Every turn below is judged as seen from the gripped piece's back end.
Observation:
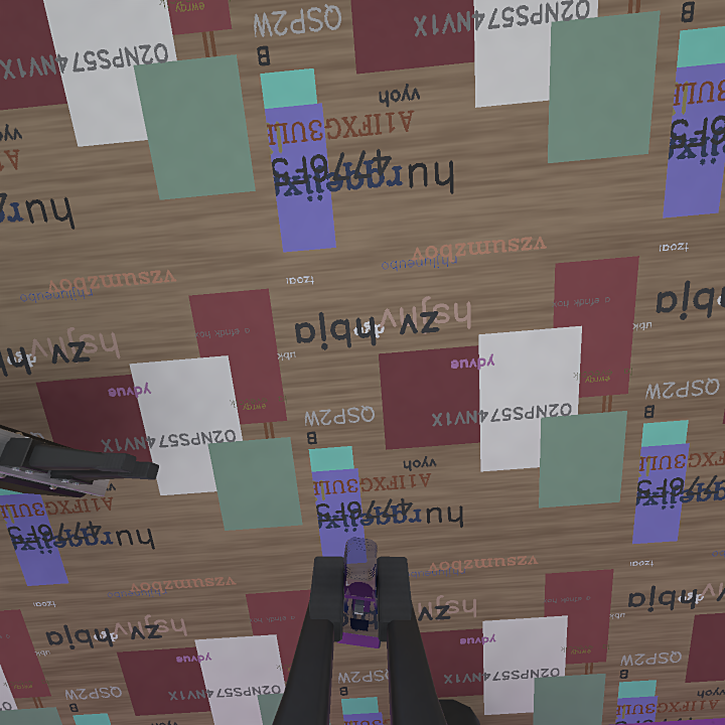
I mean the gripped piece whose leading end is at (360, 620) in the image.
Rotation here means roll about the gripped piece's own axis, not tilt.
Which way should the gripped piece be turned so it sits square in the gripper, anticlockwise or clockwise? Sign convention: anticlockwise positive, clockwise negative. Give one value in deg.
+7
